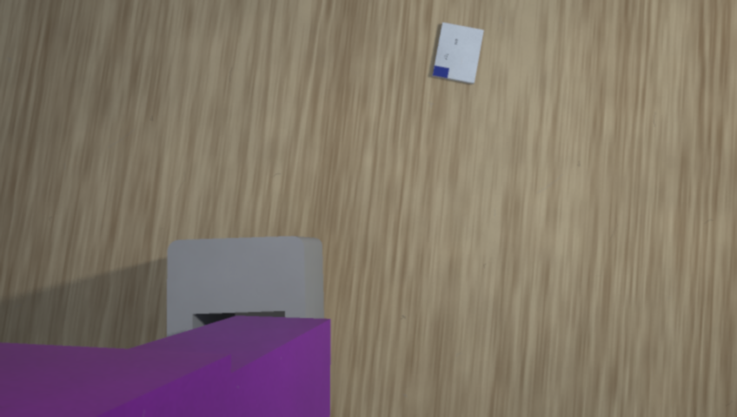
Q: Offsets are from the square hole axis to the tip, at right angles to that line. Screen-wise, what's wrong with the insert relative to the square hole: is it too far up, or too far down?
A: It's too far up on the screen.

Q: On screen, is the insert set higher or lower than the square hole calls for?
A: higher

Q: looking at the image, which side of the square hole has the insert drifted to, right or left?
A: right

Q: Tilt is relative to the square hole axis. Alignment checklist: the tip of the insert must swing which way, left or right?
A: left

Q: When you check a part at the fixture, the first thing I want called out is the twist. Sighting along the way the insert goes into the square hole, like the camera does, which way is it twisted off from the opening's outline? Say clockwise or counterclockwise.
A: clockwise
